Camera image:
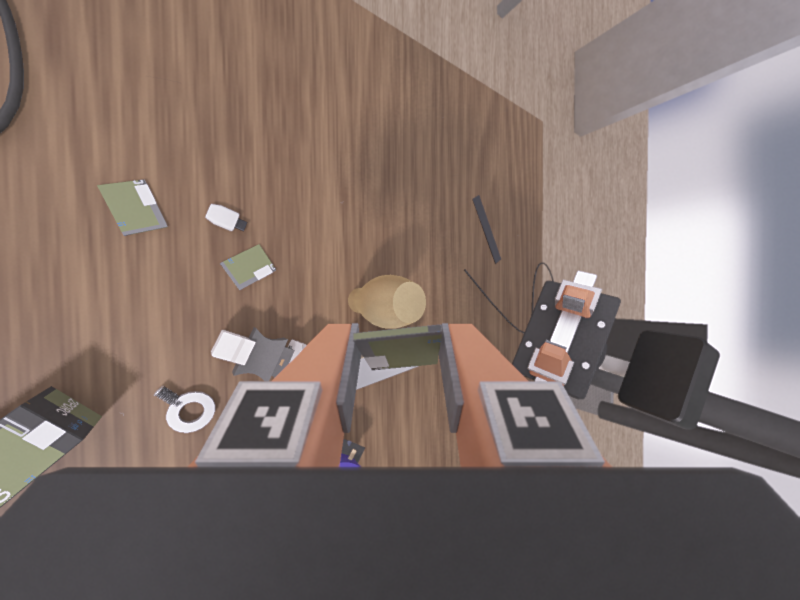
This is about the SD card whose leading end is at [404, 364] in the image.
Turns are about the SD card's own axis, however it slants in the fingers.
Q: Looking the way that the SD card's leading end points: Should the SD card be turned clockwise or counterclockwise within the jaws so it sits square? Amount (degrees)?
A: Clockwise, 4°
